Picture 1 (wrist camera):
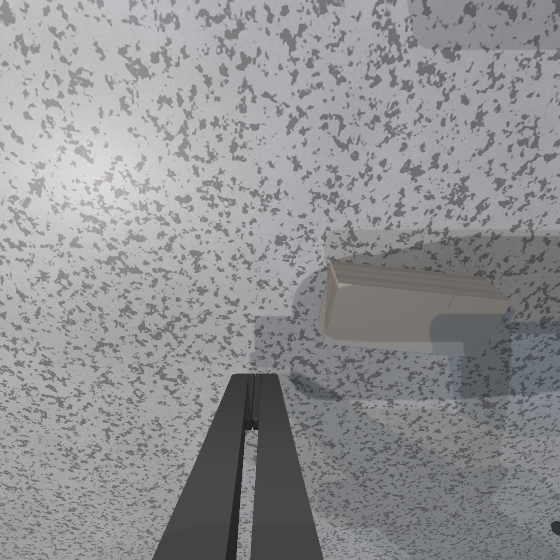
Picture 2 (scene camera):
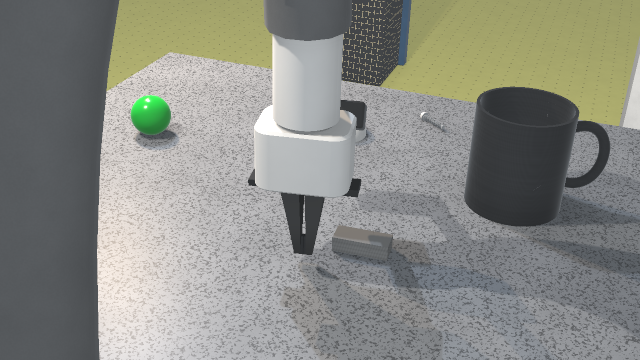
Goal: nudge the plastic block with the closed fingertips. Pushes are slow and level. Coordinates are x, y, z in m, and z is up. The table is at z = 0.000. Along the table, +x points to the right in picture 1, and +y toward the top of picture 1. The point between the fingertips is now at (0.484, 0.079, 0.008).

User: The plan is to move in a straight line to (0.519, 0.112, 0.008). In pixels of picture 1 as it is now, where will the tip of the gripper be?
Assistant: (373, 293)

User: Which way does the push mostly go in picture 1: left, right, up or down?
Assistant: right

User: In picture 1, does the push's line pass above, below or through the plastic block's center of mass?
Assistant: Above it

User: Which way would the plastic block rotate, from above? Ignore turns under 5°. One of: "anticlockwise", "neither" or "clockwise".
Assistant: clockwise
